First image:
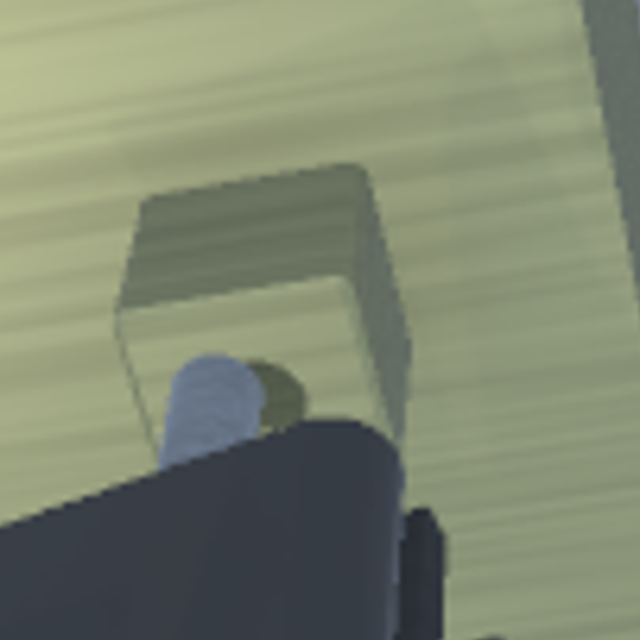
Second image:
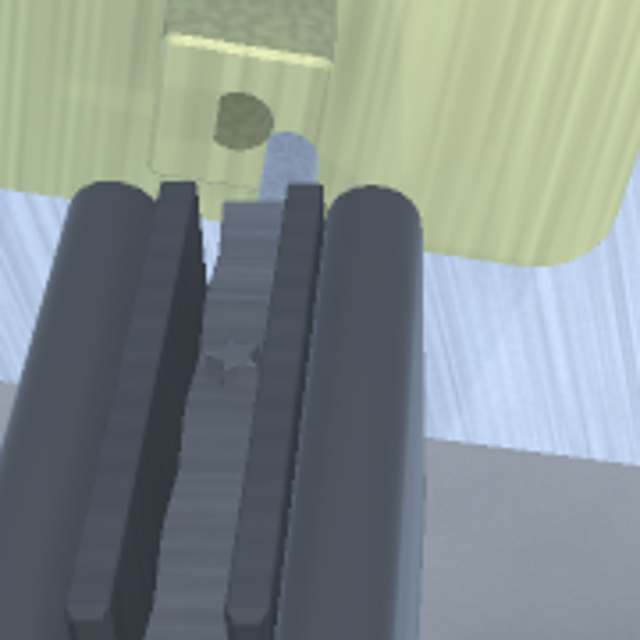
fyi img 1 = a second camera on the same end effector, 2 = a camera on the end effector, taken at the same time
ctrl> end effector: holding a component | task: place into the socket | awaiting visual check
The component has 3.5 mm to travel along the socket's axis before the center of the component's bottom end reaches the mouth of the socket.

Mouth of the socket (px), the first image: [258, 404]
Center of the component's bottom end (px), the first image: [217, 390]
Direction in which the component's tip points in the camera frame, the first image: [0.01, -0.68, 0.73]
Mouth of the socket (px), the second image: [238, 121]
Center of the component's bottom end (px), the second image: [288, 156]
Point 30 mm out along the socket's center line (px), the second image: [207, 486]
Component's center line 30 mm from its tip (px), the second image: [231, 531]
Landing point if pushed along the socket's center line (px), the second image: [290, 121]
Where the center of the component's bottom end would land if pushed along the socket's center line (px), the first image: [225, 344]
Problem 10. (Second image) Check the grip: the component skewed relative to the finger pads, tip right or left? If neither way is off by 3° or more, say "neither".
neither
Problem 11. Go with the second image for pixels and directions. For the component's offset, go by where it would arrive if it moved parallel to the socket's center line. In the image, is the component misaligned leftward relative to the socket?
No
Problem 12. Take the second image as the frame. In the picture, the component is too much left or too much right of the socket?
Too much right
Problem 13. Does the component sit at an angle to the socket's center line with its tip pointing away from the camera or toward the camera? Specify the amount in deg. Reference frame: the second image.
Away, 1°
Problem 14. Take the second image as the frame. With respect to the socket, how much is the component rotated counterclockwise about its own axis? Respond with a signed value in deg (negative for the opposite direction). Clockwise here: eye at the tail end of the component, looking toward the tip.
12
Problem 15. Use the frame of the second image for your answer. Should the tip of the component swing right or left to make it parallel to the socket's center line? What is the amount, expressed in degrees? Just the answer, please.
Left, 3°
